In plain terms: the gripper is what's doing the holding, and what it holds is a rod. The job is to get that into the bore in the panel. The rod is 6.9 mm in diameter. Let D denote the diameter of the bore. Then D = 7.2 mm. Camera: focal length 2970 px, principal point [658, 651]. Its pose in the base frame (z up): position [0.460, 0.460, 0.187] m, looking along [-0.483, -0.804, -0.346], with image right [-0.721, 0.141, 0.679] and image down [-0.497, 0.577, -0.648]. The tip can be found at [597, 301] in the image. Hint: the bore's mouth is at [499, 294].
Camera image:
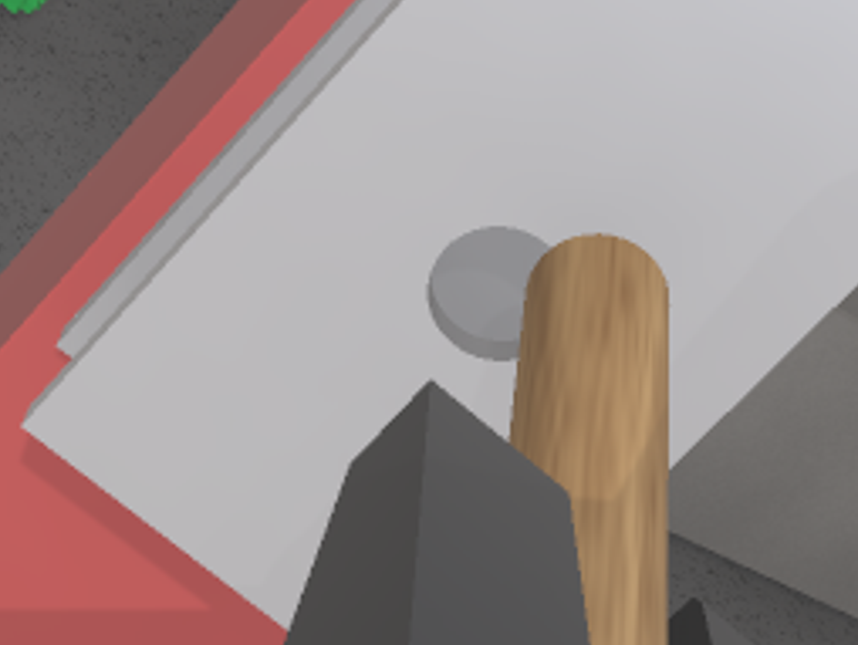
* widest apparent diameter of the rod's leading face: 145 px
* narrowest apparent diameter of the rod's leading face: 132 px
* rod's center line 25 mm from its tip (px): [581, 553]
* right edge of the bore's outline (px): [571, 299]
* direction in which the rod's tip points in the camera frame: [0.01, -0.51, 0.86]
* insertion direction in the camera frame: [-0.01, -0.48, 0.88]
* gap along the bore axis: 6.4 mm
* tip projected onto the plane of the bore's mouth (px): [598, 252]
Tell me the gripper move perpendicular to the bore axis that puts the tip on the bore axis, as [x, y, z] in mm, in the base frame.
[2.1, -0.4, -5.0]
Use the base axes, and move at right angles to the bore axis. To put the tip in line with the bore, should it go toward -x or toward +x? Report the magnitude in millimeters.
+x, 2.1 mm
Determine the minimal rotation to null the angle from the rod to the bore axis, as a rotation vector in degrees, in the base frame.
[2, 0, -1]
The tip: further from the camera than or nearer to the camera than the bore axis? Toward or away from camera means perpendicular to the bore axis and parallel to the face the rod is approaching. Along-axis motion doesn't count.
nearer
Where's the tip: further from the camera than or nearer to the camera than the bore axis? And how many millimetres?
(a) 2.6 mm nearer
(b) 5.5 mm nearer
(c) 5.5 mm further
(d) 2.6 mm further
a
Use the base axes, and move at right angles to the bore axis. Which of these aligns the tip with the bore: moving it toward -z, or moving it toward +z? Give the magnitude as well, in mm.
-z, 5.0 mm
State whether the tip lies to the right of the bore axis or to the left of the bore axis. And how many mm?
right, 4.8 mm
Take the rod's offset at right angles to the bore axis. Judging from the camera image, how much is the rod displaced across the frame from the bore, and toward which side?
4.8 mm toward the right
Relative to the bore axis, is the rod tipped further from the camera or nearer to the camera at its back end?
further
